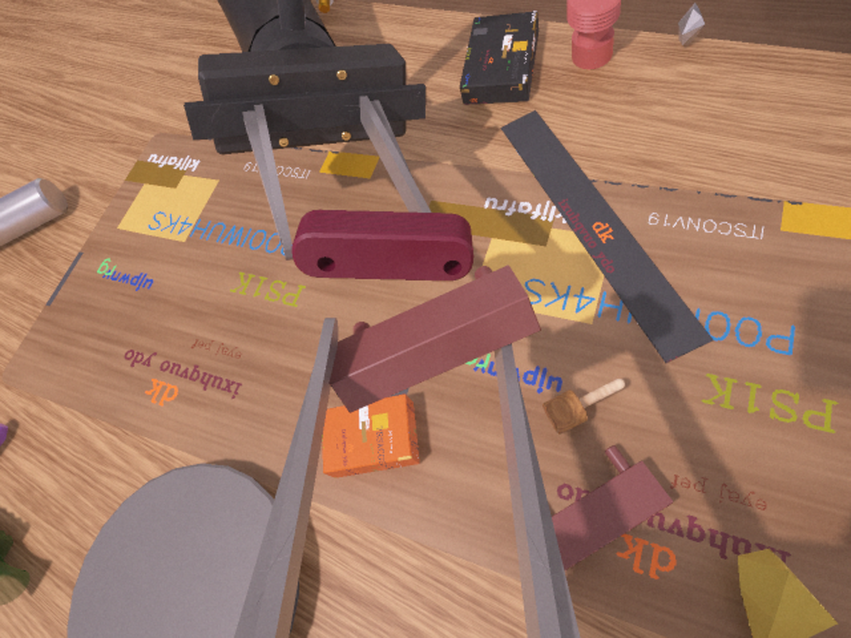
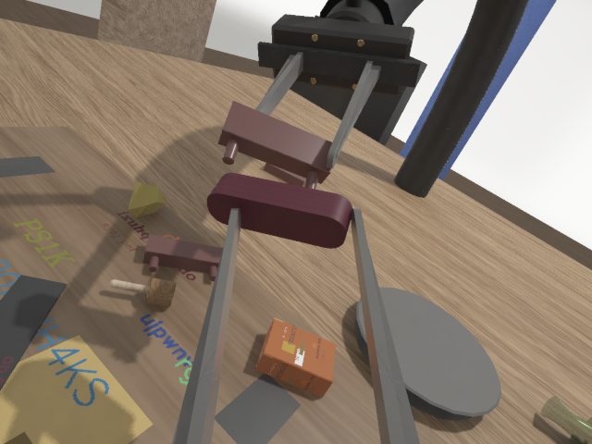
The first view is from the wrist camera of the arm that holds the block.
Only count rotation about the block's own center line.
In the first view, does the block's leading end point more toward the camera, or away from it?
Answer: away
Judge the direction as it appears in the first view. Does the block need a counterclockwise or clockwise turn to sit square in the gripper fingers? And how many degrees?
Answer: clockwise, 26°
